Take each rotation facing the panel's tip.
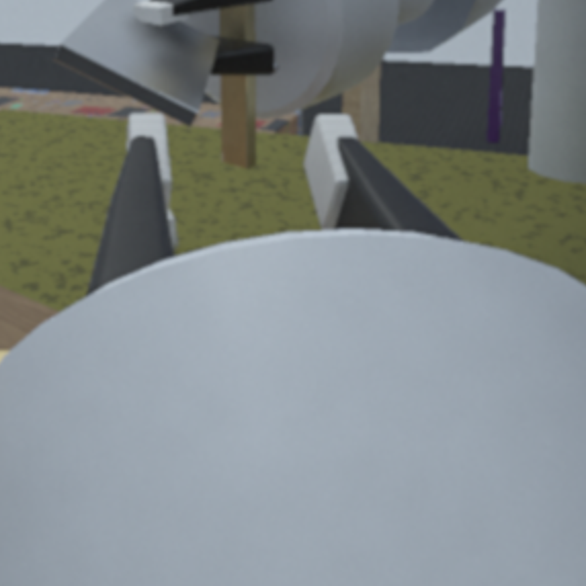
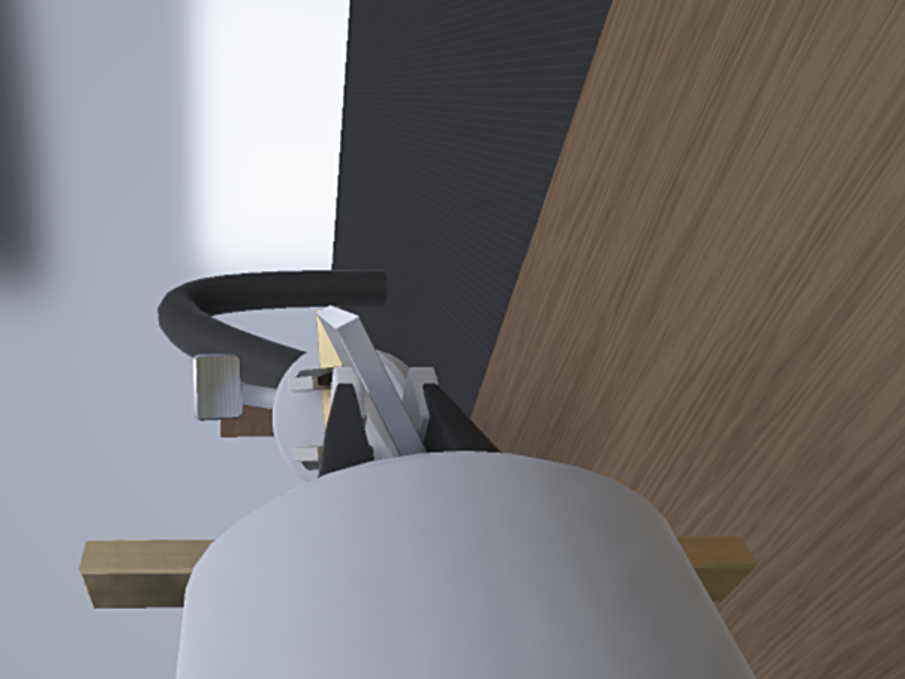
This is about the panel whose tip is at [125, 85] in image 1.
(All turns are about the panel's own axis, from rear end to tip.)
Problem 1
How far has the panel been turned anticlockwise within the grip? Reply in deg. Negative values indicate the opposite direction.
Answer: -27.8
